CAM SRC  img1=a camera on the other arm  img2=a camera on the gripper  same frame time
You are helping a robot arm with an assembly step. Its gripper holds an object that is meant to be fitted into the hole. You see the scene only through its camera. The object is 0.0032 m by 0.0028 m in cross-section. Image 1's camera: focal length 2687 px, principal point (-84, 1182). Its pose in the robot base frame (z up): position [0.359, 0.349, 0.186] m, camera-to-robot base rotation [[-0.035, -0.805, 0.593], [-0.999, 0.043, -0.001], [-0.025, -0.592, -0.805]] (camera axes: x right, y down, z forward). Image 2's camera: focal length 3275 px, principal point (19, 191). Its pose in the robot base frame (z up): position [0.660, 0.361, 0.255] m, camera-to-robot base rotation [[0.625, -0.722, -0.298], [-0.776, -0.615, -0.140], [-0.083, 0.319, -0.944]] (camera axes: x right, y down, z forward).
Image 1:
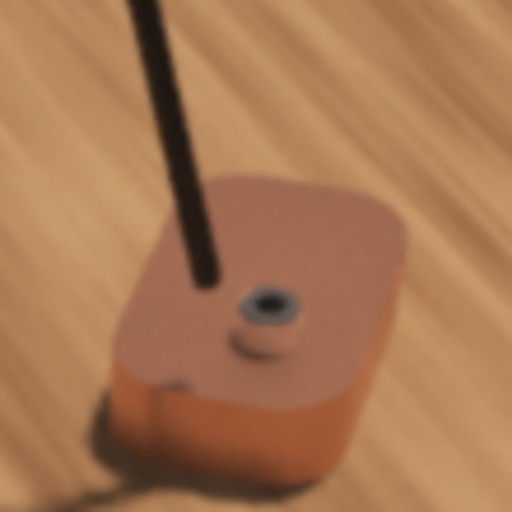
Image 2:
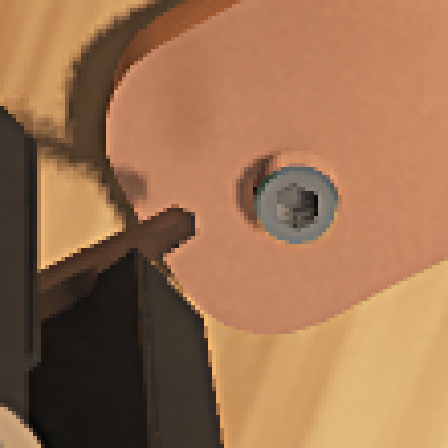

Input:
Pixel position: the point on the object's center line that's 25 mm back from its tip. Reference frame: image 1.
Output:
(154, 50)
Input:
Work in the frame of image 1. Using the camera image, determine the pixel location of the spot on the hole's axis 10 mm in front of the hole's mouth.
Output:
(278, 219)
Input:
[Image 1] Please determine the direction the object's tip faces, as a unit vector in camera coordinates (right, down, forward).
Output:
[0.28, 0.64, 0.71]
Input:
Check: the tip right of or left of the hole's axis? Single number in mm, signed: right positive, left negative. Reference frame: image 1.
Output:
-6.4
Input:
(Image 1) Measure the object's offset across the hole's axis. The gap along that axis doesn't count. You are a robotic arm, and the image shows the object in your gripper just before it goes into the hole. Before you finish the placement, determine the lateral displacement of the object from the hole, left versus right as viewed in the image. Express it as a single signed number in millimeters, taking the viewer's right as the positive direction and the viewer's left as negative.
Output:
-6.4 mm
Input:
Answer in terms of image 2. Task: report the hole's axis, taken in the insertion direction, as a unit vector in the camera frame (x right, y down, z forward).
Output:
[0.08, -0.32, 0.94]
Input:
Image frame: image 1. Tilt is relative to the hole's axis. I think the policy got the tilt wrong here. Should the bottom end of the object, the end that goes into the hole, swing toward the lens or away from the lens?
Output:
away
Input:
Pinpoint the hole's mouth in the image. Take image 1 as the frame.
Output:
(270, 303)
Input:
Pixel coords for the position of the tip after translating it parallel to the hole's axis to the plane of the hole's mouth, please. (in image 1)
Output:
(204, 337)
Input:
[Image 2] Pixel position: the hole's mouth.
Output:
(296, 207)
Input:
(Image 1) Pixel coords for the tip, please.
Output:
(208, 283)
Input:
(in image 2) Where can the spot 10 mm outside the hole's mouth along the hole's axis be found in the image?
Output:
(296, 251)
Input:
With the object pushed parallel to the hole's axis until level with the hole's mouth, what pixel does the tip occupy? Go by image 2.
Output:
(181, 198)
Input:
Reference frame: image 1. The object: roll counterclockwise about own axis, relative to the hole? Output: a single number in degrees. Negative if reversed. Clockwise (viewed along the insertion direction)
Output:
9
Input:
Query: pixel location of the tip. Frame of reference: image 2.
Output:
(178, 225)
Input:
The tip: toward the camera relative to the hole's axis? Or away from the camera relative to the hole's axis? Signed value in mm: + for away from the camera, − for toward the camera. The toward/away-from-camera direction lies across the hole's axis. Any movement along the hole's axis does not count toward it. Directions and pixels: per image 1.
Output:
-6.3
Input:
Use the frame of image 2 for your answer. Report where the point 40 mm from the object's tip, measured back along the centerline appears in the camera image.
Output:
(74, 279)
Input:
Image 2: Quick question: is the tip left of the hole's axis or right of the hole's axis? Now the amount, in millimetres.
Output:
Left, 9.0 mm
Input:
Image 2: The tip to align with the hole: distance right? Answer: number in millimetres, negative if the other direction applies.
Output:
9.0
